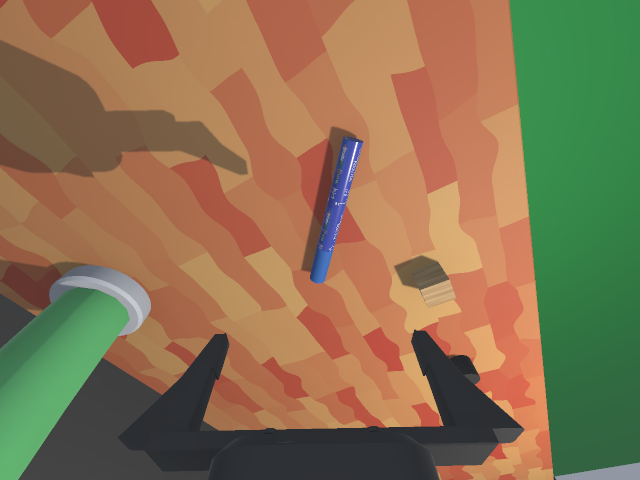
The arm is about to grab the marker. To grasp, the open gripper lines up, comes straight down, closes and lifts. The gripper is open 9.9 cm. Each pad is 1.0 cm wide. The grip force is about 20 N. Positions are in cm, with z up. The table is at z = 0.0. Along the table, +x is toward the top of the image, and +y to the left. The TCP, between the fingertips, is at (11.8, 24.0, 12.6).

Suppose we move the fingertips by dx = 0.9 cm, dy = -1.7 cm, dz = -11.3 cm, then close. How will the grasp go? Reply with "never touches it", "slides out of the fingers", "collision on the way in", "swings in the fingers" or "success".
slides out of the fingers
